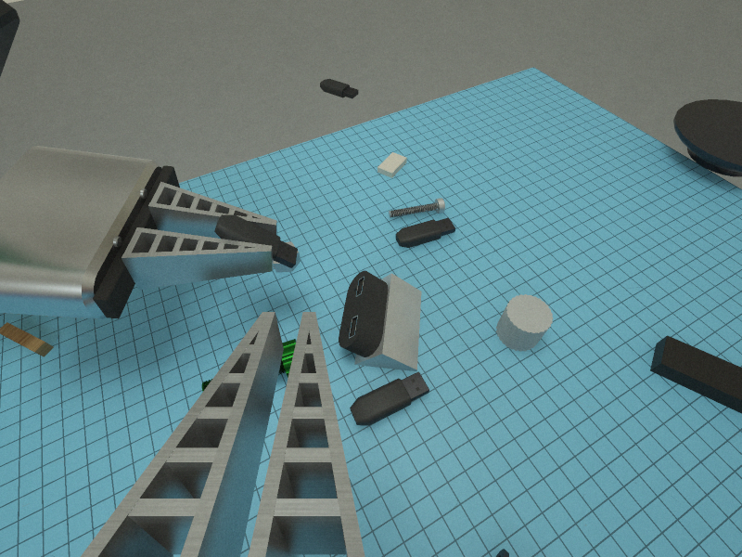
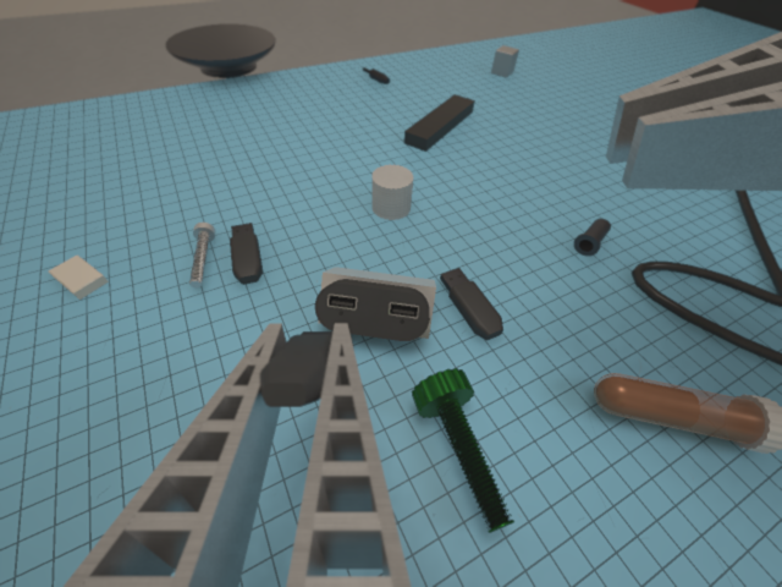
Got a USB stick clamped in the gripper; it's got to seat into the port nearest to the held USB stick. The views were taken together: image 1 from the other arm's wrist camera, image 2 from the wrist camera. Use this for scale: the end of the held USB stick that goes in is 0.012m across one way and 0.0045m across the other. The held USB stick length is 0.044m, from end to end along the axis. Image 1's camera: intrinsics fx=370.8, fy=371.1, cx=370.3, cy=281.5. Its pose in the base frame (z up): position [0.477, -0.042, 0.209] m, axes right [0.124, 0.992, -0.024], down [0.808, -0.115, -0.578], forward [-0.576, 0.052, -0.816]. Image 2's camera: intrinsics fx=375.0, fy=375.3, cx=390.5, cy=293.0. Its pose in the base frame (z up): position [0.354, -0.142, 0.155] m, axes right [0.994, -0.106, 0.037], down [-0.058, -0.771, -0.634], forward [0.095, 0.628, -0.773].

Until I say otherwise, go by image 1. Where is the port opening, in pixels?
(360, 286)

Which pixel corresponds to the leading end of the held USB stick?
(294, 258)

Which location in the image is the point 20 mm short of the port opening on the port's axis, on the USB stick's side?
(333, 271)

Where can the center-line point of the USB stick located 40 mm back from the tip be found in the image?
(225, 226)

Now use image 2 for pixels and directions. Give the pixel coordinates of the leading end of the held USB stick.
(320, 337)

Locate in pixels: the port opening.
(342, 301)

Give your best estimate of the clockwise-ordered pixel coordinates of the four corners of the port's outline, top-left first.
(329, 295), (356, 298), (355, 308), (328, 305)

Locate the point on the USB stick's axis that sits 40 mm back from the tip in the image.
(288, 388)

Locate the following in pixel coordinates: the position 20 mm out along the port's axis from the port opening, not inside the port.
(331, 311)

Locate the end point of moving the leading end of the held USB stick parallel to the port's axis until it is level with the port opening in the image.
(346, 310)

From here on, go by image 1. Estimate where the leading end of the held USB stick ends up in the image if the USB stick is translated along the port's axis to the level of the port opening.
(356, 291)

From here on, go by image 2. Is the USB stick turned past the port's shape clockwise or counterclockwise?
counterclockwise

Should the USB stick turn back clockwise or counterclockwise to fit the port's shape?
clockwise

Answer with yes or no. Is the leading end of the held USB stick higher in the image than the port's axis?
no

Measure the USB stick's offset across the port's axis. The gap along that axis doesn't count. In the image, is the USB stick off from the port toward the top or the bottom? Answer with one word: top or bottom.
bottom

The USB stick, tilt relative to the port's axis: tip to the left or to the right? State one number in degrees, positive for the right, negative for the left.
-4.8

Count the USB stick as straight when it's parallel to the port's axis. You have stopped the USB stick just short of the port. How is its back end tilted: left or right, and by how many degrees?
Right, 4.8°

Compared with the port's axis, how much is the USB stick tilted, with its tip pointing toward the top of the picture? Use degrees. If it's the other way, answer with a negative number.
0.4
